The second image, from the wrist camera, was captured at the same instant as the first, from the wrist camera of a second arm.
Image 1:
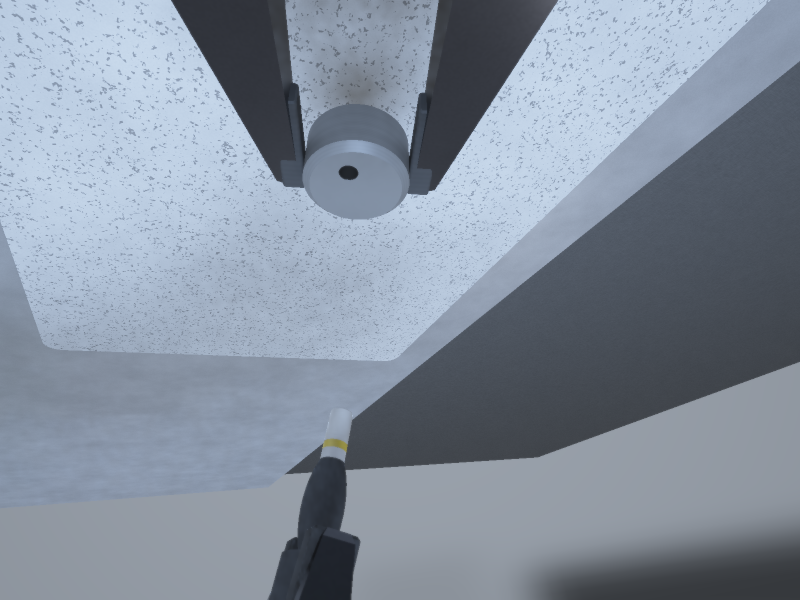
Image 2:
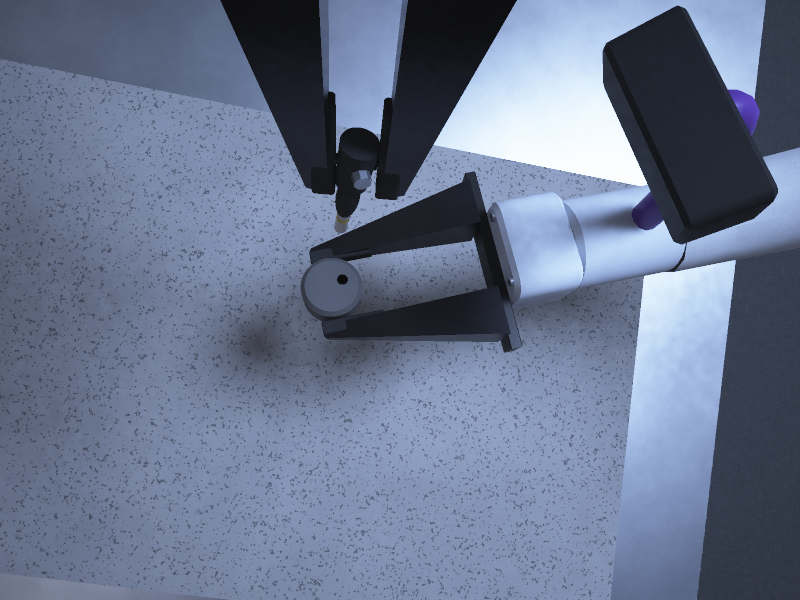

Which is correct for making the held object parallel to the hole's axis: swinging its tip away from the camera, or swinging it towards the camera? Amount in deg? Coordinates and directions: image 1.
towards, 9 degrees
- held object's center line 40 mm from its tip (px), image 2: (358, 151)
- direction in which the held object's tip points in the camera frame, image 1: [0.11, -0.75, 0.65]
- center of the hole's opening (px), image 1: (348, 173)
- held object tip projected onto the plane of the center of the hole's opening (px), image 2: (342, 283)
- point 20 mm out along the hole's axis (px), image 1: (344, 229)
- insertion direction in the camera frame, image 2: [-0.09, 0.25, 0.96]
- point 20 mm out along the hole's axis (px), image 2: (342, 266)
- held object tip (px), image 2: (340, 228)
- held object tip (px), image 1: (341, 413)
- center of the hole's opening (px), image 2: (342, 279)

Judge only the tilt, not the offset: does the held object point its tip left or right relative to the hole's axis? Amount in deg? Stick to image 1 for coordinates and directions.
right, 7 degrees

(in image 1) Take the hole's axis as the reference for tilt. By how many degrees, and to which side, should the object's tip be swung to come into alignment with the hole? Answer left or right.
7 degrees, left
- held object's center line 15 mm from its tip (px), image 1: (326, 487)
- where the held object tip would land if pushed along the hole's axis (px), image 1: (355, 174)

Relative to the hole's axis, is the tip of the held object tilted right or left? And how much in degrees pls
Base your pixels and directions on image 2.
left, 8 degrees
